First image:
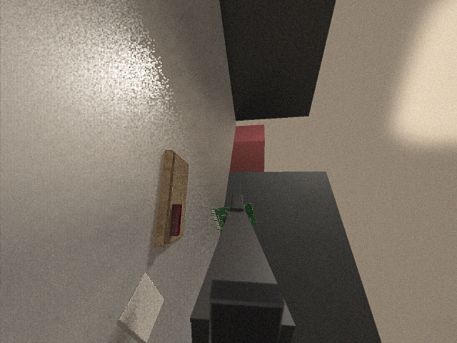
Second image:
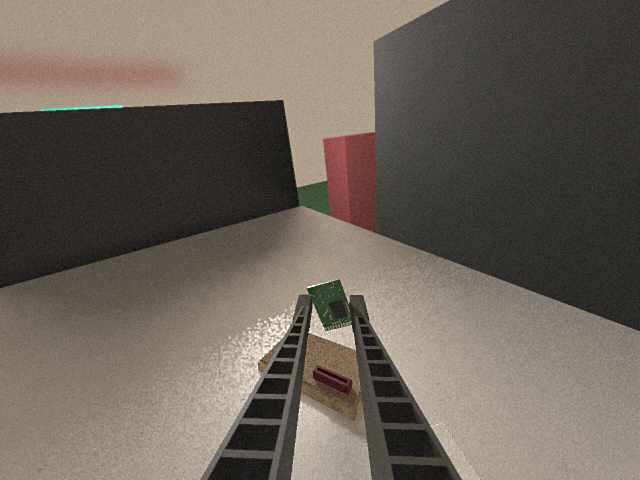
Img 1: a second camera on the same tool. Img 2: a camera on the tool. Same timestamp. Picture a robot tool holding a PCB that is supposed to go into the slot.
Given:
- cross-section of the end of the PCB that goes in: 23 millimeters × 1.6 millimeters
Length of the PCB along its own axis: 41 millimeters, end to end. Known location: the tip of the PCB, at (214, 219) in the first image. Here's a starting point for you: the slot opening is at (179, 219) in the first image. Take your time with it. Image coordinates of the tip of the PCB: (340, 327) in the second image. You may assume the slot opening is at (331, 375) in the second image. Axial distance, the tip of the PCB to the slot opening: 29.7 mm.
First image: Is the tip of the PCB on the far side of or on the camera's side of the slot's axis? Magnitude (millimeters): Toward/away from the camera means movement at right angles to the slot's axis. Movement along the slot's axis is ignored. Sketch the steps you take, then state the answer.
The first image: leading end at (214, 219), slot at (179, 219)
The second image: leading end at (340, 327), slot at (331, 375)
Let g be the gap along the axis, d the offset away from the first image's camera, and s the offset downward in the first image
s ≈ -1.1 mm
In the first image it looks 33.2 mm out along the axis: 0.95 g + 0.32 d = 33.2
In the second image it looks 7.9 mm across the axis (right is positive): 0.57 d + 0.82 s = 7.9
Solving: g = 29.7 mm, d = 15.4 mm
Answer: far side, 15.4 mm

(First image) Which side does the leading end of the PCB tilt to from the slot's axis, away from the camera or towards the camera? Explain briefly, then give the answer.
If it were straight, the PCB would be seen about 82° from end-on
It's seen about 68° from end-on
Its tail end leans 82 - 68 = 14° towards the camera, so its leading end points away from the camera
Answer: away

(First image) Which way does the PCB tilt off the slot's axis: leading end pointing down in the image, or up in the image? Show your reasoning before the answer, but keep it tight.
Leading end at (214, 219)
30 mm back along its center line: (242, 215)
If it were straight, that would be at (244, 220)
The difference has a component of 5.0 px up in the image
At about 1.06 px/mm, that's 5.0 / 1.06 = 4.7 mm
Its tail end leans asin(4.7 / 30) = 9° that way, so its leading end points down in the image
Answer: down

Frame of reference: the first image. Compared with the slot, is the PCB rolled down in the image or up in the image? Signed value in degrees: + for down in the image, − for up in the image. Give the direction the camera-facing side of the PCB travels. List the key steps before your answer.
Across its leading end, its midline runs from (210, 209) to (217, 229)
Matched to the slot, that would run from (212, 208) to (215, 231)
So it's rolled about 28° down in the image
Answer: 28
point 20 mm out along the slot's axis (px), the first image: (201, 220)
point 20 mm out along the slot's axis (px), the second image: (330, 352)
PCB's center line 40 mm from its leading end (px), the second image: (323, 284)
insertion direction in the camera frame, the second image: [0.05, 0.95, 0.30]
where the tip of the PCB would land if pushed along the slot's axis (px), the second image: (341, 359)
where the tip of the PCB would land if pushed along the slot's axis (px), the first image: (185, 218)

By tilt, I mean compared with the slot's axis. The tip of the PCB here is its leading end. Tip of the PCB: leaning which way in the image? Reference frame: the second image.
Right
